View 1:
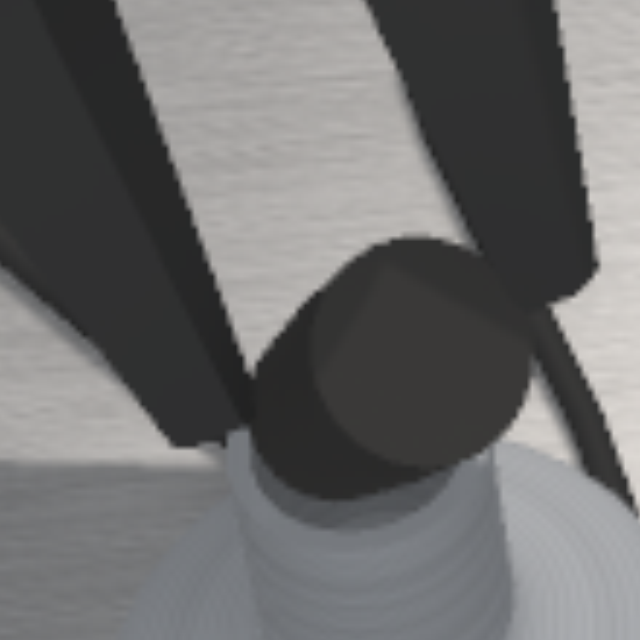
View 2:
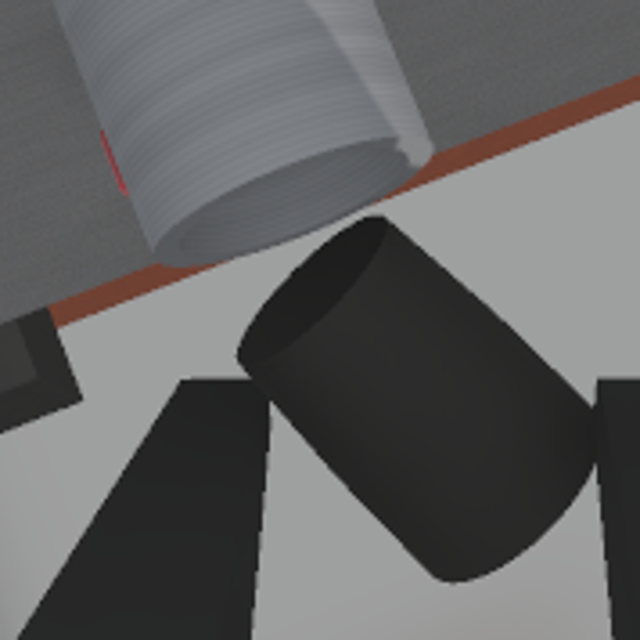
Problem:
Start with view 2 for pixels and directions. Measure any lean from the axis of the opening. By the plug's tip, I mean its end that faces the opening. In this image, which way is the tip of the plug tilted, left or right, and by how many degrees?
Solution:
Left, 22 degrees
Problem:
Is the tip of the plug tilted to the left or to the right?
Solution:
The tip is tilted to the left.
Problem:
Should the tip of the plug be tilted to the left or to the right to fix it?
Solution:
The tip should be tilted to the right.
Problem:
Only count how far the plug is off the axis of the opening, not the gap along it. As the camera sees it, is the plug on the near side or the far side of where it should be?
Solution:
the far side
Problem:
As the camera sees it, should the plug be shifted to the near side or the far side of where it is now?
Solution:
the near side
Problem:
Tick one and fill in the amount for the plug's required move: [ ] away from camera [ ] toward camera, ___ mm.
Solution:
Toward camera, 1 mm
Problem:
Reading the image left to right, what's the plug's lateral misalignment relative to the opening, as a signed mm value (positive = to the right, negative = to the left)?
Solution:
-1 mm
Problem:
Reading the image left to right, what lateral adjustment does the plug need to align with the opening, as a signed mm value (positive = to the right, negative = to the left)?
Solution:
+1 mm
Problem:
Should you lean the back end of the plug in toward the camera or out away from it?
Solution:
toward
